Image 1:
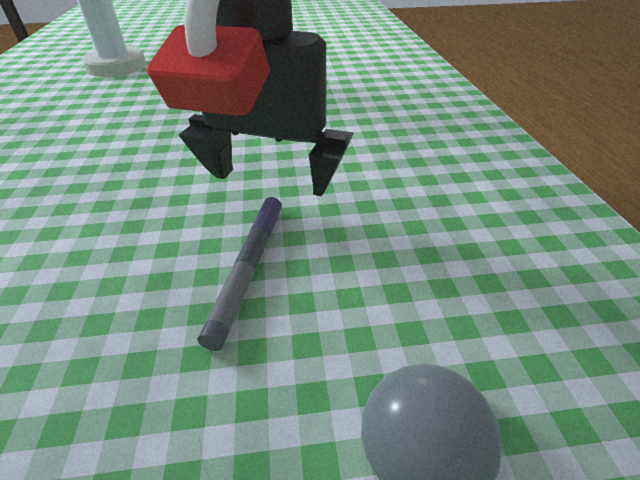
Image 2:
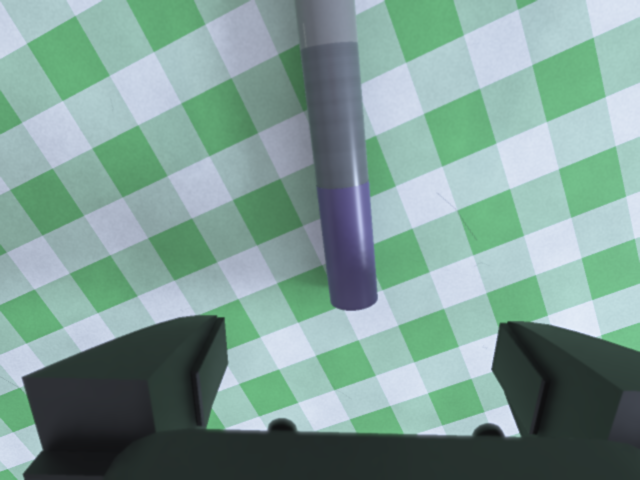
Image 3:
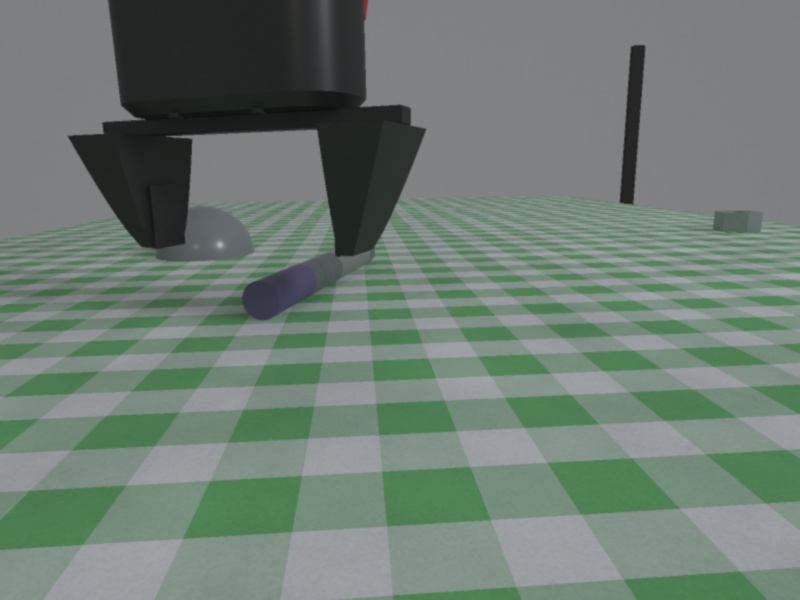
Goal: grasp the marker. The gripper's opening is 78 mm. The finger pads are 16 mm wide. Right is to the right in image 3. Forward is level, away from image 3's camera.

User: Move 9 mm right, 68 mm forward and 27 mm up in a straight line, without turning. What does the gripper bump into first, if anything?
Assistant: Nothing
